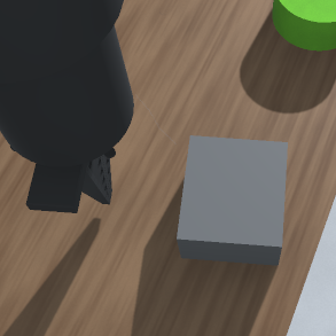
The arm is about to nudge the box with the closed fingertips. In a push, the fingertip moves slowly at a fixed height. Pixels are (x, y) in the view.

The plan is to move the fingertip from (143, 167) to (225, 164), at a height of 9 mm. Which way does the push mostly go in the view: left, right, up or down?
right

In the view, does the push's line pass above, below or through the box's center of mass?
Above it

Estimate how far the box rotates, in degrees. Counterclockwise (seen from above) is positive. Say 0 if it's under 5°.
-23
